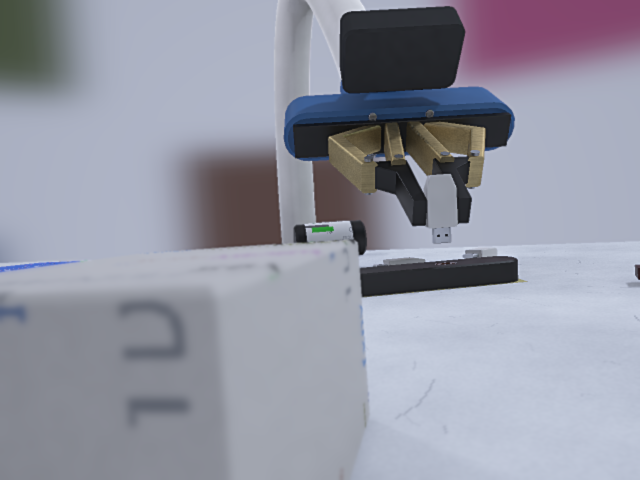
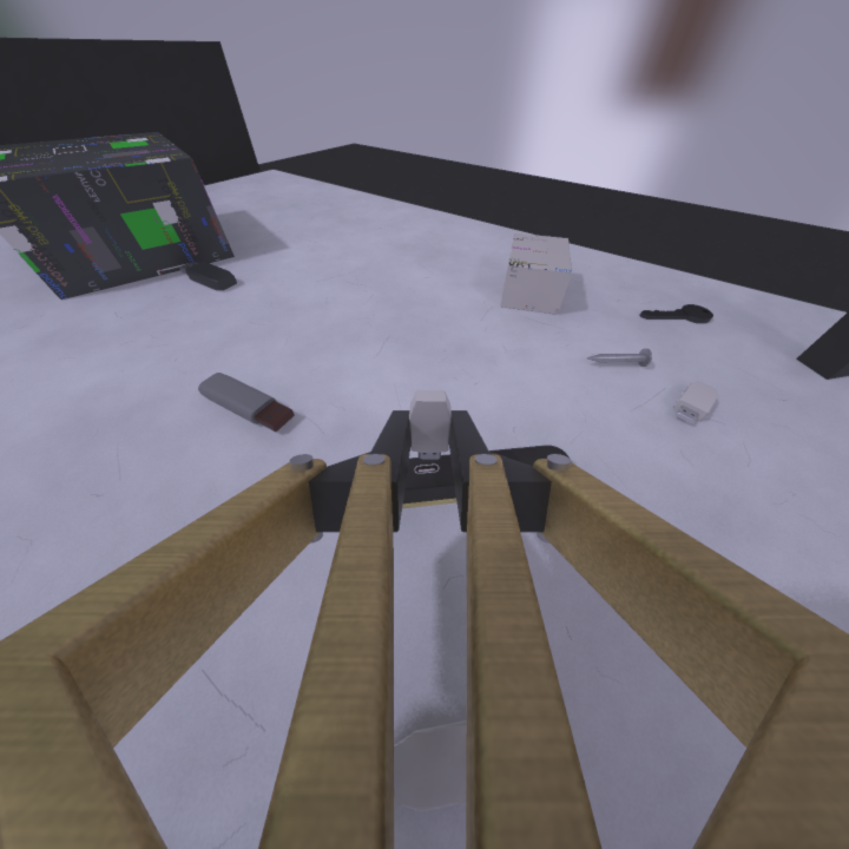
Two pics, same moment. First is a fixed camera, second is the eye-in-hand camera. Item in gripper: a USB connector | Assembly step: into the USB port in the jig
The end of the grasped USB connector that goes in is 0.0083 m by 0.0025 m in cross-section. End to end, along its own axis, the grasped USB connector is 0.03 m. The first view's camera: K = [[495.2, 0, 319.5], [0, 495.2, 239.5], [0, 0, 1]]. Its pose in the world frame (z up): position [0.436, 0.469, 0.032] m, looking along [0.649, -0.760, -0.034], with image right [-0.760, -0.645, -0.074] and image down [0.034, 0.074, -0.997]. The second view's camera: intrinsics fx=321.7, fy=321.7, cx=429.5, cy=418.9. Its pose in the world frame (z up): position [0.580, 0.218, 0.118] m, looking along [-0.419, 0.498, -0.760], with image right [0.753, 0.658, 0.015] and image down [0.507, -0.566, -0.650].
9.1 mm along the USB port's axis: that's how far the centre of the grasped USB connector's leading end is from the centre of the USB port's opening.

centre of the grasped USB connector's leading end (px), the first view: (442, 242)
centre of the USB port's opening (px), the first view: (445, 263)
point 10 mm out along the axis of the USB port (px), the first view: (445, 241)
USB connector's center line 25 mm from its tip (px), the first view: (439, 185)
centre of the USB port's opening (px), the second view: (426, 468)
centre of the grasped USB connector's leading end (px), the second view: (429, 456)
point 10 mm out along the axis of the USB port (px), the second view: (426, 452)
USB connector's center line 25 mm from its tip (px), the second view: (430, 407)
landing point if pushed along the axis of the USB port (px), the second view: (429, 471)
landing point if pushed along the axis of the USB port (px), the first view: (442, 263)
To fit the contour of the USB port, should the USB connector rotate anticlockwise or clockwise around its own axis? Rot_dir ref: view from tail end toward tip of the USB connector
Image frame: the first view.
anticlockwise
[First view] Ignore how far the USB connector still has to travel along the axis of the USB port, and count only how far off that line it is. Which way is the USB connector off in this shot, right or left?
It's off to the left.
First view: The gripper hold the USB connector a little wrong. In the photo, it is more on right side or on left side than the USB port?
Left side
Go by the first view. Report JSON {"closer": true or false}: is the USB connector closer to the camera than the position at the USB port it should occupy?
{"closer": false}
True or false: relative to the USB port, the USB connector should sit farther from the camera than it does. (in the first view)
False
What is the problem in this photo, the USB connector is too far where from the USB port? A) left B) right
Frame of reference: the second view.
B
